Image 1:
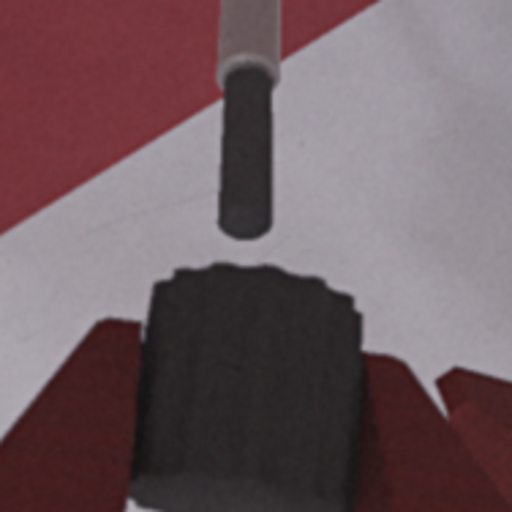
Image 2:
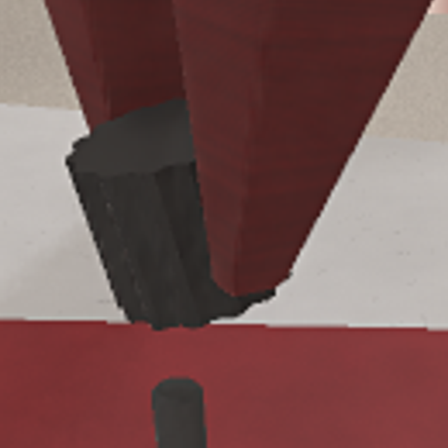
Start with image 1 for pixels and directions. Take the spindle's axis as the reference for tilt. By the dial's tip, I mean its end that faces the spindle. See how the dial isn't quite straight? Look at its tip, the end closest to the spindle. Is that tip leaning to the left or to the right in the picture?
Right
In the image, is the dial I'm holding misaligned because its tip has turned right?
Yes
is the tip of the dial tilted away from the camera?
no
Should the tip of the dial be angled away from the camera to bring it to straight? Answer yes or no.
yes
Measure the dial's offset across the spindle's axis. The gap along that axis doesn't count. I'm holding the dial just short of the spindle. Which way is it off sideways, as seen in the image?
Right.
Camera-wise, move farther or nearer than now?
Farther
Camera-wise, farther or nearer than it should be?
Nearer
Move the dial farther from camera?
Yes
